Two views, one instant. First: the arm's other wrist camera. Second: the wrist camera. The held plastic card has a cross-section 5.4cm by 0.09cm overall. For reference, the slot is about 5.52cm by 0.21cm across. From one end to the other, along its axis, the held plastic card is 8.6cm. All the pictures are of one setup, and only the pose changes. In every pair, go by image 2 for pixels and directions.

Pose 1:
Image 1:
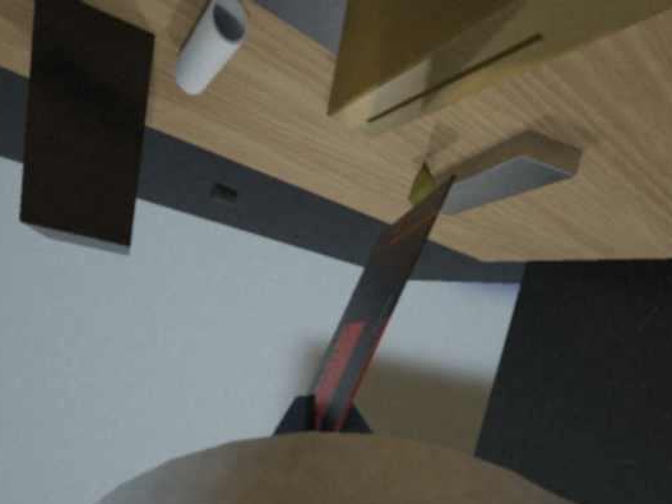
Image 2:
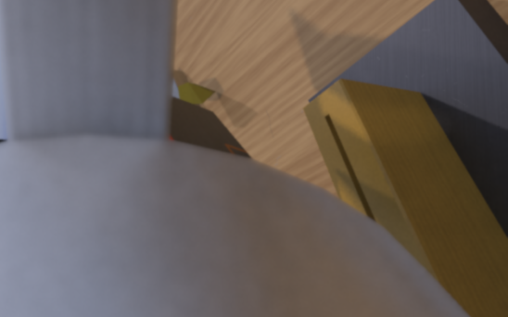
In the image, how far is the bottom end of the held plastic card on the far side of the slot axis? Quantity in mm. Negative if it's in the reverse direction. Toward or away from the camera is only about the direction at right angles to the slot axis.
+19.6
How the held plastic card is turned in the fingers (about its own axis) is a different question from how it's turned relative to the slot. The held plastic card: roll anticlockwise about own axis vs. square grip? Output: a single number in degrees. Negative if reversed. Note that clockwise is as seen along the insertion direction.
-14
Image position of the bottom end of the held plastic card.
[251, 159]
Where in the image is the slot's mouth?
[359, 190]
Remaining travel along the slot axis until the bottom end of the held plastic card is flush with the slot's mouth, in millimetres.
24.5 mm

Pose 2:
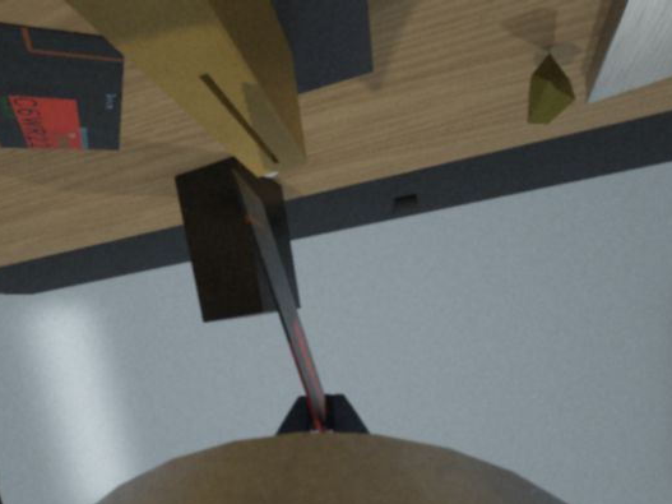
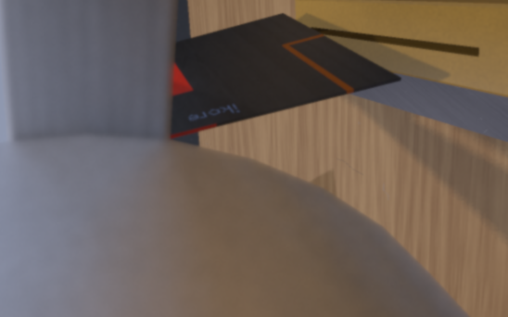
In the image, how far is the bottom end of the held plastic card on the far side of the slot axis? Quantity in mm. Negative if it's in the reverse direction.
-2.2
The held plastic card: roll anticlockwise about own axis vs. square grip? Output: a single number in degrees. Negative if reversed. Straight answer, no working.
-2
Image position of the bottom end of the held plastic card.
[330, 39]
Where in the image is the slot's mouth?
[377, 38]
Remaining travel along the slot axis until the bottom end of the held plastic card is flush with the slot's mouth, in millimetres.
14.8 mm

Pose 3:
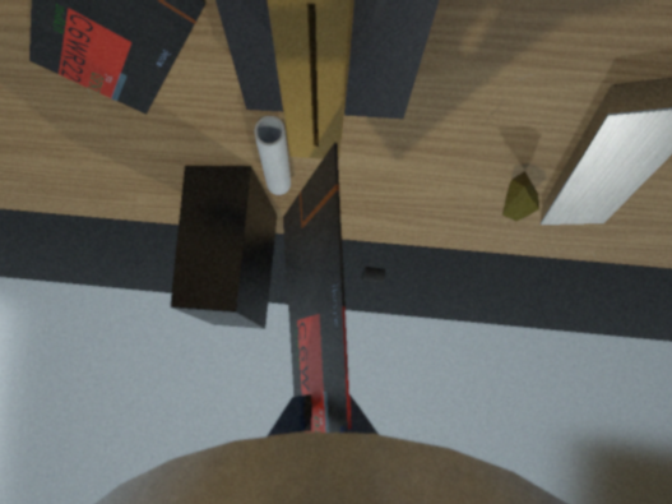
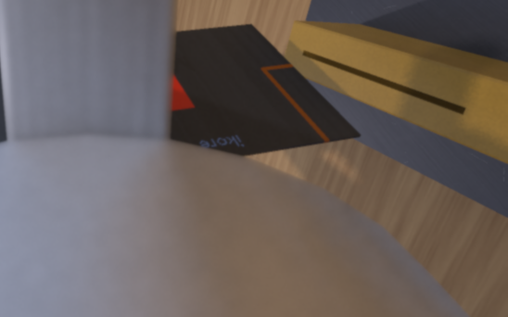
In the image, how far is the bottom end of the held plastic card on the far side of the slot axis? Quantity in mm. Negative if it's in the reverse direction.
+2.9
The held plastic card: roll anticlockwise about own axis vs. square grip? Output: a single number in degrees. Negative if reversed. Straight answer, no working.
-19
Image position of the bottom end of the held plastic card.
[298, 72]
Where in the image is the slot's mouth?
[370, 77]
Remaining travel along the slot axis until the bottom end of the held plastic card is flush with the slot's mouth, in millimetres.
27.1 mm

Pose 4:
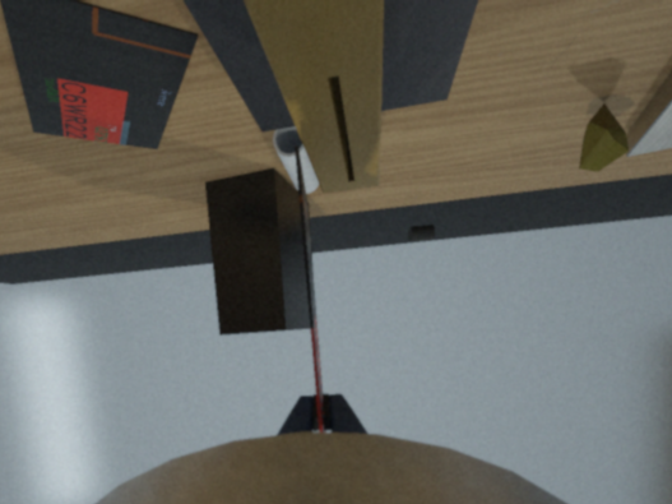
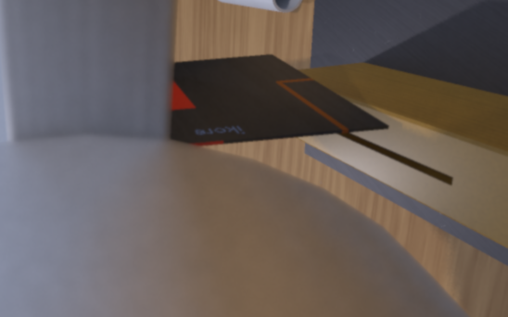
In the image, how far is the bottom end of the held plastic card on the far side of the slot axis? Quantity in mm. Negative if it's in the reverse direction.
+4.2
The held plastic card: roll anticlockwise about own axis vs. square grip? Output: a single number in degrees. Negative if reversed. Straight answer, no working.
0
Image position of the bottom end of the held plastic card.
[319, 84]
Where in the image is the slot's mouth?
[352, 137]
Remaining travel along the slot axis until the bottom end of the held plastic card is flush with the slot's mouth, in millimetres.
3.0 mm
